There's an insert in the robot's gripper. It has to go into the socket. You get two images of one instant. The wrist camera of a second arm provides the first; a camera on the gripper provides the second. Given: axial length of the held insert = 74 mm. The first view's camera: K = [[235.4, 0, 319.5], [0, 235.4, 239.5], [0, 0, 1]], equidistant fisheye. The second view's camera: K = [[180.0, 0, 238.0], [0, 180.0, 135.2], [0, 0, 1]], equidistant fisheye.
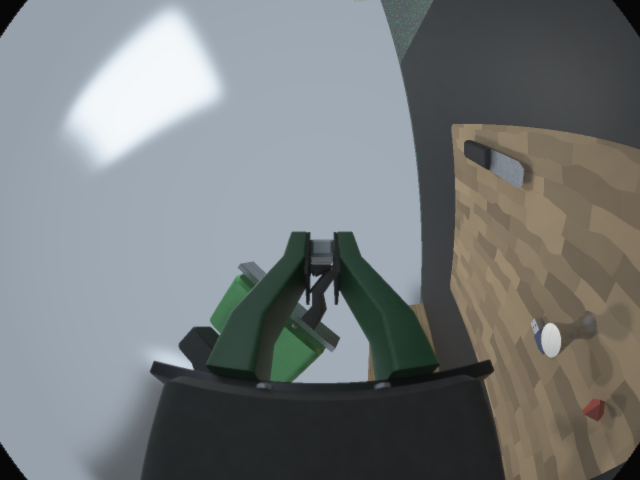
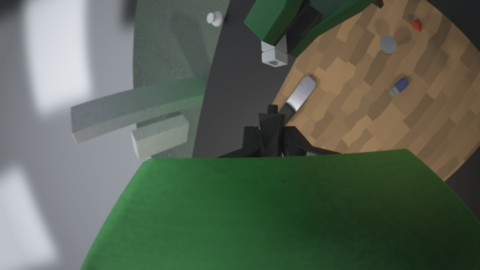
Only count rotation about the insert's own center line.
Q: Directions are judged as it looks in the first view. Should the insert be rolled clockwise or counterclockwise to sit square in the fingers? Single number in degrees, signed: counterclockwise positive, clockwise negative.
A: +25
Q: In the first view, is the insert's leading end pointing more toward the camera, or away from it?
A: Toward
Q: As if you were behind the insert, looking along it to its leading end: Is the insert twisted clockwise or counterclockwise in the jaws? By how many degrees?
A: 25° counterclockwise
